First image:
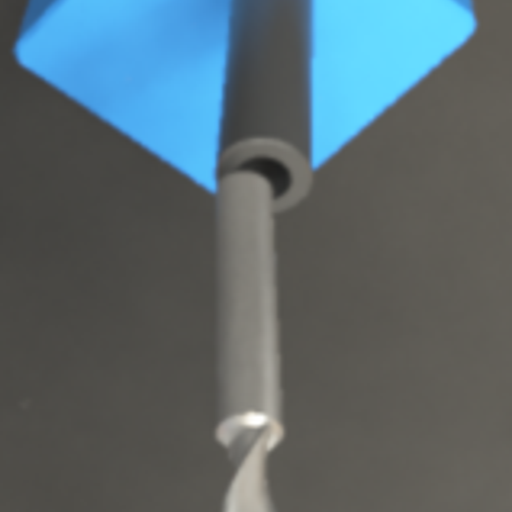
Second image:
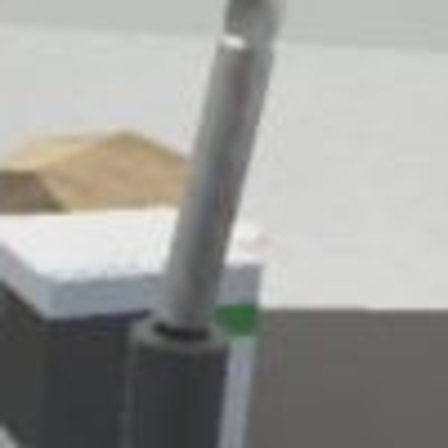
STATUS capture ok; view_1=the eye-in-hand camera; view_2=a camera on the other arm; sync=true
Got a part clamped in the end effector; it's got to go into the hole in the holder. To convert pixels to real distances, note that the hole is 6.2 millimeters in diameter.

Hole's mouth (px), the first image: (263, 178)
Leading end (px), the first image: (243, 187)
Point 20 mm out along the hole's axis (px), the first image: (255, 320)
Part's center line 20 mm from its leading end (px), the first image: (247, 349)
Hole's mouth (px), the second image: (181, 330)
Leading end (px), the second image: (181, 323)
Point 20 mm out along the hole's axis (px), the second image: (200, 141)
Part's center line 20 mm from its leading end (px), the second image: (226, 133)
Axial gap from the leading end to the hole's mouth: 1 mm
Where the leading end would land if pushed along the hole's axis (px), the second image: (179, 337)
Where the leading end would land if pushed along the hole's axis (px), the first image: (243, 177)
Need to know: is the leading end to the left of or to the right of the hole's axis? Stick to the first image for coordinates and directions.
Left
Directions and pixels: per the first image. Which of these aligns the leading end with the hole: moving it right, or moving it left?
Right
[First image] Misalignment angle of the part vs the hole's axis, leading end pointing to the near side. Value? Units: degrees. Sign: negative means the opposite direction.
7
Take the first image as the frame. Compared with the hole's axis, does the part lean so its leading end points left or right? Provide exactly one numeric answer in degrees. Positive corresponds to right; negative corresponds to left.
-4
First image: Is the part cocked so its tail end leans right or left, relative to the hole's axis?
Right
